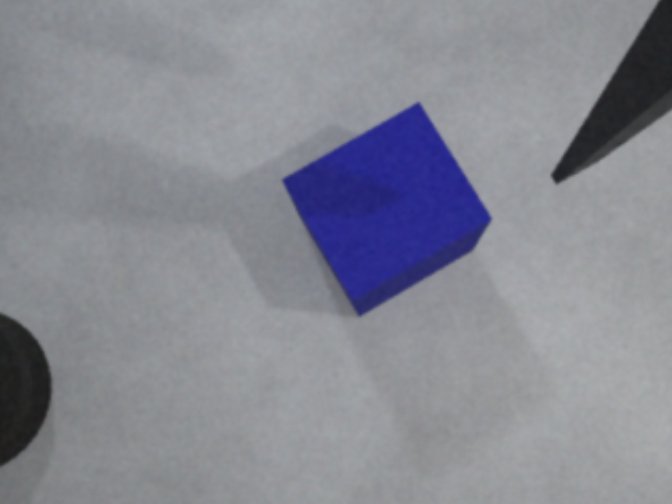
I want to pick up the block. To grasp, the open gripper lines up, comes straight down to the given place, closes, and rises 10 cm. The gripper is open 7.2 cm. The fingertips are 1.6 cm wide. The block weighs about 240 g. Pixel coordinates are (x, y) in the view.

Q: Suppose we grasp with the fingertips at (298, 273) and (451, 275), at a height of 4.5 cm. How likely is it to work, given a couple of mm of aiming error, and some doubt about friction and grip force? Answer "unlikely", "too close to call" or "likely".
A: unlikely
